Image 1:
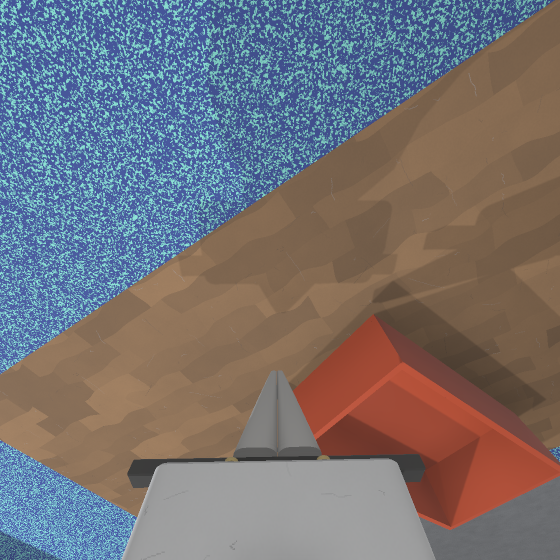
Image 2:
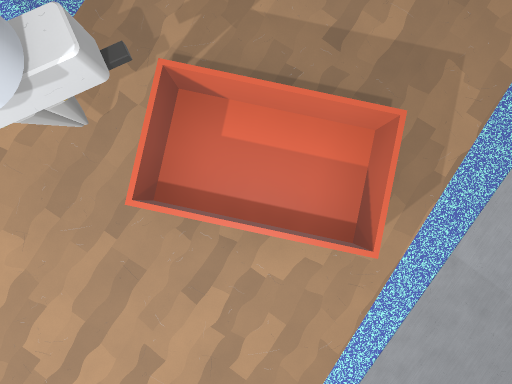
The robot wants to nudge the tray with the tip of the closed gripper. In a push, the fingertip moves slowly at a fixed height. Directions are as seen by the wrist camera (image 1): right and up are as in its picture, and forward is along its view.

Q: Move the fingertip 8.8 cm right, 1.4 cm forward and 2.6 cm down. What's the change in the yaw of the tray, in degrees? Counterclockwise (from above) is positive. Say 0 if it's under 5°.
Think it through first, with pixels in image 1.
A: The push goes from (276, 376) to (420, 409).
In image 1, it goes mostly right.
The center of mass is at (411, 424). Projected to the push's height, it's at (427, 456).
The push's line passes above the center of mass.
Pushing right, above the center of mass, turns it clockwise.
Answer: -14

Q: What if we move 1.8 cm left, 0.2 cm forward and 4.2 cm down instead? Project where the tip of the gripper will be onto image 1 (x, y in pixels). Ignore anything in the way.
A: (246, 449)
